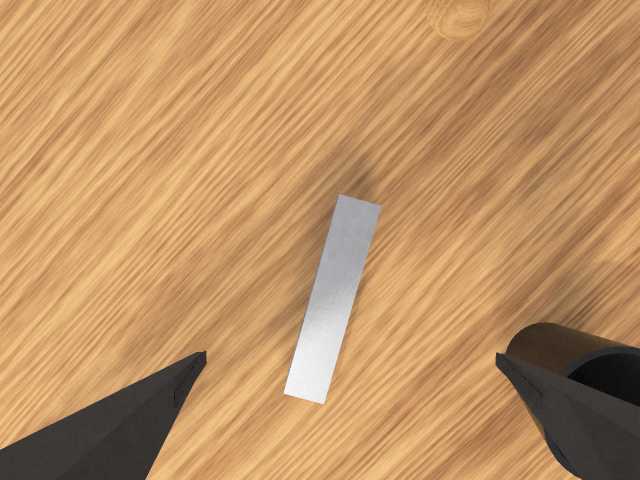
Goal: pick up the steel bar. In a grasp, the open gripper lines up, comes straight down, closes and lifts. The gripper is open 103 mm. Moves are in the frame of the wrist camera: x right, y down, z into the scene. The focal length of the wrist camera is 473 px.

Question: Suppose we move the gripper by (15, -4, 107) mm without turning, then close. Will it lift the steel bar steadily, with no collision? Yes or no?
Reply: No

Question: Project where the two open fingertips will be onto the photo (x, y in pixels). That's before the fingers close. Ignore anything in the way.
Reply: (275, 305) and (452, 306)

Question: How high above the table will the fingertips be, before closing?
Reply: 33 mm

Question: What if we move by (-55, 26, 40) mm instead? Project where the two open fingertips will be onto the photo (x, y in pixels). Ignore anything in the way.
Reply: (103, 392) and (336, 394)

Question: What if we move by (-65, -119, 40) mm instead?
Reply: (81, 65) and (314, 66)

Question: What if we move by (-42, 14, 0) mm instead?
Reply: (88, 397) and (376, 399)

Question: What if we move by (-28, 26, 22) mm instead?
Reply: (151, 408) and (405, 410)

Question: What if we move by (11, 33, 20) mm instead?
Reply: (245, 426) and (503, 427)

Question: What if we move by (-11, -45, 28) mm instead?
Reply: (196, 231) and (444, 232)

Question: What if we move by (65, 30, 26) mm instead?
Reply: (378, 415) and (629, 416)
